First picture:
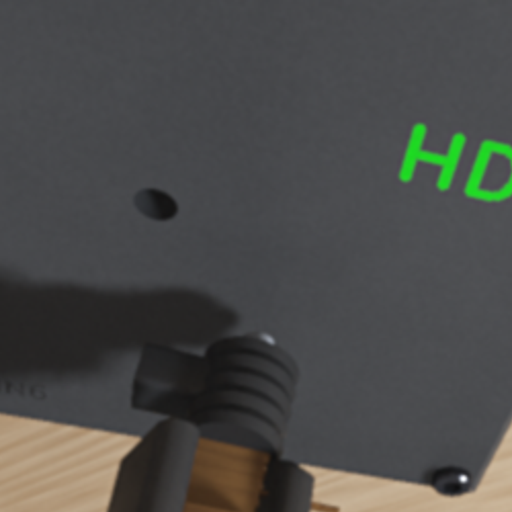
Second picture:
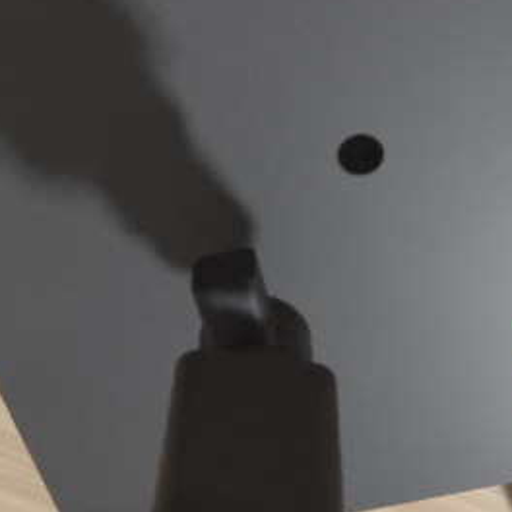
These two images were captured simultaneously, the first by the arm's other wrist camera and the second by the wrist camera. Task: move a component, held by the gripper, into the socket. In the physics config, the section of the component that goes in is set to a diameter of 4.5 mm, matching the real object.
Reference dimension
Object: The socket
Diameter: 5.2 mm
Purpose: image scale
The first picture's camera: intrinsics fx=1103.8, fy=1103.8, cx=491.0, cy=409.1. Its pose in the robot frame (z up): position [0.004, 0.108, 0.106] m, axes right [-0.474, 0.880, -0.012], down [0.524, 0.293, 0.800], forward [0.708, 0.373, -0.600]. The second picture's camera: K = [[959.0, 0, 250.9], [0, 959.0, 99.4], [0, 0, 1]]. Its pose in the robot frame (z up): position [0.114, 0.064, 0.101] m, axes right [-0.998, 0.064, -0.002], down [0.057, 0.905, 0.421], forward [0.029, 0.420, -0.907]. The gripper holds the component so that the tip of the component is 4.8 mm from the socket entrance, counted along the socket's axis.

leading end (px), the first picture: (257, 342)
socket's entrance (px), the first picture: (155, 205)
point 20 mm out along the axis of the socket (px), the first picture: (120, 329)
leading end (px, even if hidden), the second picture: (254, 318)
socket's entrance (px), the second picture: (360, 155)
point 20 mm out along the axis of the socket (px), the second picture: (382, 256)
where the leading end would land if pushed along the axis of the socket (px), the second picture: (254, 293)
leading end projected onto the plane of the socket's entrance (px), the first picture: (262, 315)
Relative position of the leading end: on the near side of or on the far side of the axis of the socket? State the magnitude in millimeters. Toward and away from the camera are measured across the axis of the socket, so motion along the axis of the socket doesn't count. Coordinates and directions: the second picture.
far side, 18 mm
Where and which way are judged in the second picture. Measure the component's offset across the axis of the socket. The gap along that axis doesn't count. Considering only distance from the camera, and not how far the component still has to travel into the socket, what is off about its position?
It is too far from the camera
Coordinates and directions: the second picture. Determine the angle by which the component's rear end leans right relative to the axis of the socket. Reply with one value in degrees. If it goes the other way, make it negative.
1
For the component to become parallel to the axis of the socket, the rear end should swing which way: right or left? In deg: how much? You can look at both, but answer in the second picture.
left, 1°
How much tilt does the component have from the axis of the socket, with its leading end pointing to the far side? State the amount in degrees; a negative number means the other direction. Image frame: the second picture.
3
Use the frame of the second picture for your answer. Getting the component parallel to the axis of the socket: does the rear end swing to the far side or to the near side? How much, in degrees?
far side, 3°
